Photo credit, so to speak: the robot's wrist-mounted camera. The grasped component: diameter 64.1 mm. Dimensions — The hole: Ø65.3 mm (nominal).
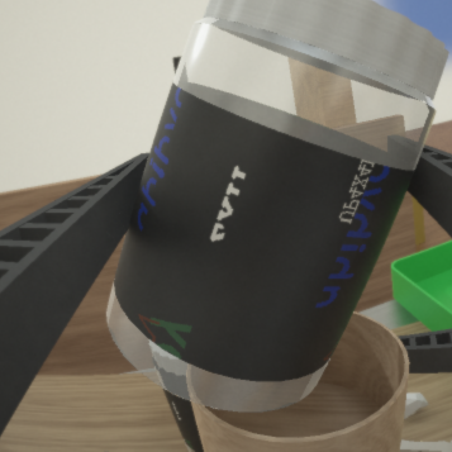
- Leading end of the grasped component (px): (214, 338)
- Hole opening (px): (297, 360)
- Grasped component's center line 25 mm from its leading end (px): (241, 267)
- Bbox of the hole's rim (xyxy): [190, 306, 404, 437]
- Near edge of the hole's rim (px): (316, 435)
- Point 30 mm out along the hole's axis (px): (291, 278)
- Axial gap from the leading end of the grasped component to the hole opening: 12.3 mm
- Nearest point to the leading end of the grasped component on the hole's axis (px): (294, 329)
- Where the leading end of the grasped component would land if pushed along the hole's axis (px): (220, 369)
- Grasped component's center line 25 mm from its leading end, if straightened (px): (203, 263)

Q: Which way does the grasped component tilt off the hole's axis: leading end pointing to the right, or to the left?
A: Left

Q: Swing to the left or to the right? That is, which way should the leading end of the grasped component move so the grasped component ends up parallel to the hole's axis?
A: Right

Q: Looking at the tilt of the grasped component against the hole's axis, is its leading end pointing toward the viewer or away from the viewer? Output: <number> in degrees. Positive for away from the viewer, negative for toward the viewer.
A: 0
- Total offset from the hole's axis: 23.5 mm
